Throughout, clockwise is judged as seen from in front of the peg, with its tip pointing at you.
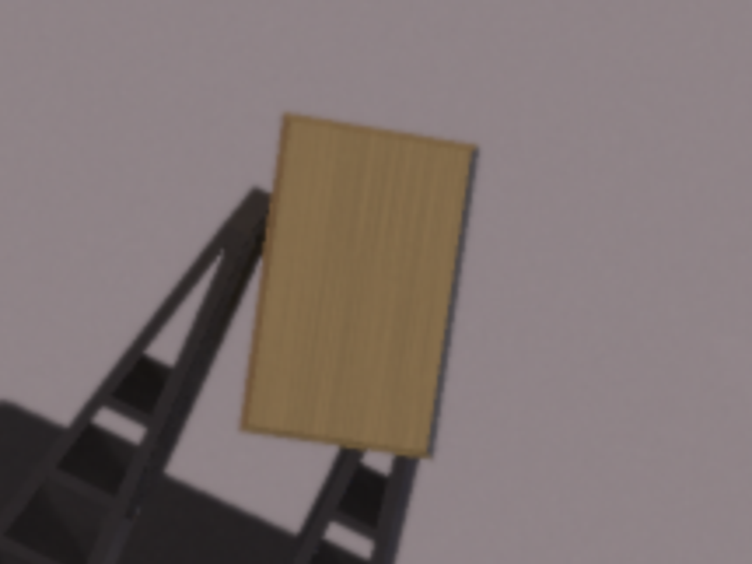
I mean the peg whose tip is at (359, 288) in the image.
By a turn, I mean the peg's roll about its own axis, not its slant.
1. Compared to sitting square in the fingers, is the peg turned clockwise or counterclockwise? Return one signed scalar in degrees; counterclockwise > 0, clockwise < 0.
18
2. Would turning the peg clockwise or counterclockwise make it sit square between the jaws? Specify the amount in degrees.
18 degrees clockwise
